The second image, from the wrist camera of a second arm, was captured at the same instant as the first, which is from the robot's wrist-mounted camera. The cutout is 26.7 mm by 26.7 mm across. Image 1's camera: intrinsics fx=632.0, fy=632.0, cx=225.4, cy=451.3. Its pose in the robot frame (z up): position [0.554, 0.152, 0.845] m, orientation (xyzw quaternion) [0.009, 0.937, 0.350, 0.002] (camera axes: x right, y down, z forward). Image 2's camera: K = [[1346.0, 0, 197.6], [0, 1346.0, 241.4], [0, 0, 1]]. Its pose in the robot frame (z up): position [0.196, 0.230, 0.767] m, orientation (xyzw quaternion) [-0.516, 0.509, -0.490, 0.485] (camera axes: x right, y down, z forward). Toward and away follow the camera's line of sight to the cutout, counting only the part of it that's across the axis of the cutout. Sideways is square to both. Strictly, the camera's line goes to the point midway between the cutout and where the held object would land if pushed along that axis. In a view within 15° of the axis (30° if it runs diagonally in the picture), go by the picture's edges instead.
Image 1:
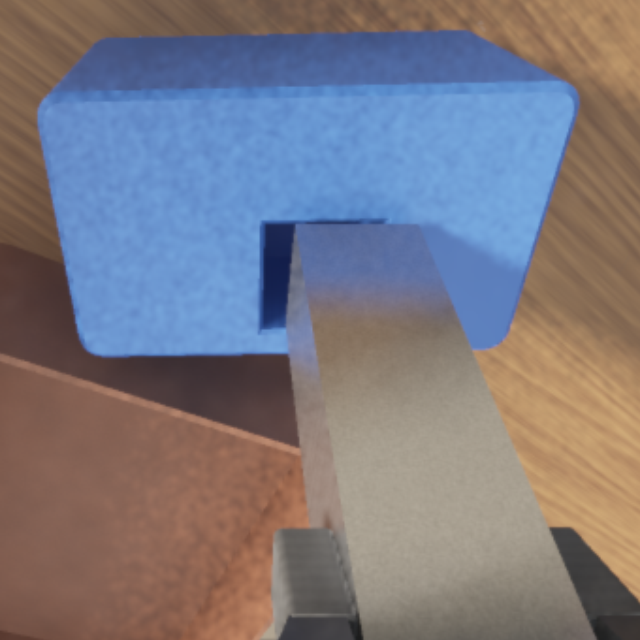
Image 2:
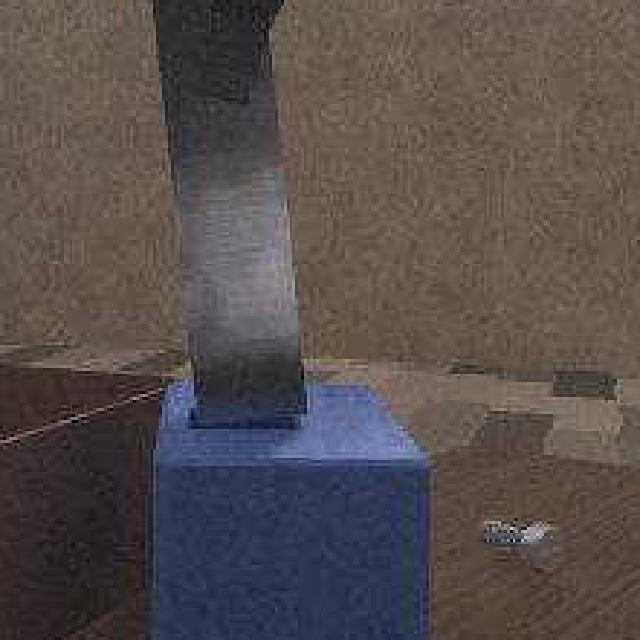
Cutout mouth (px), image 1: (320, 280)
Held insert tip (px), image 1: (347, 277)
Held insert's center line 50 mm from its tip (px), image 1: (386, 436)
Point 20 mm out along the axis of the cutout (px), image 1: (331, 323)
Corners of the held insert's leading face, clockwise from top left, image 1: (294, 223), (418, 223), (393, 325), (285, 325)
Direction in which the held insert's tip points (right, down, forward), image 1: [-0.01, -0.74, 0.67]
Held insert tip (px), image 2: (252, 409)
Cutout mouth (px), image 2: (243, 418)
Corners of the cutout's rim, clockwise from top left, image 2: (191, 408), (292, 409), (300, 428), (190, 427)
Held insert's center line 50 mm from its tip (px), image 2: (231, 209)
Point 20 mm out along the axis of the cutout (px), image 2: (244, 339)
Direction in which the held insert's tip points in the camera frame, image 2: [0.11, 0.99, 0.05]
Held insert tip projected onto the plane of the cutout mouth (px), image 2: (252, 422)
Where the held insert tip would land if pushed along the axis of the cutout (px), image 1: (345, 271)
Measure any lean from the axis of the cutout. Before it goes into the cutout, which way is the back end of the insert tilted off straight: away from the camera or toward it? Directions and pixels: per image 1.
The back end is tilted 6° away from the camera.
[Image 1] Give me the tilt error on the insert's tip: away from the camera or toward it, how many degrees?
Toward the camera, 6°
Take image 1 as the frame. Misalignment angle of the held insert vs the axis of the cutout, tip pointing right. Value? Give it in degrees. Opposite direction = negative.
2
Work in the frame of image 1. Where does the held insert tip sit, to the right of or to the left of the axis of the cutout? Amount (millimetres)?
Right, 6.0 mm
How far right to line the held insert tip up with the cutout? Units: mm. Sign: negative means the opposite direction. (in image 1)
-6.0
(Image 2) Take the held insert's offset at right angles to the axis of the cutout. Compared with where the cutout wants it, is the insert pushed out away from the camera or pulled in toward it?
Pulled in
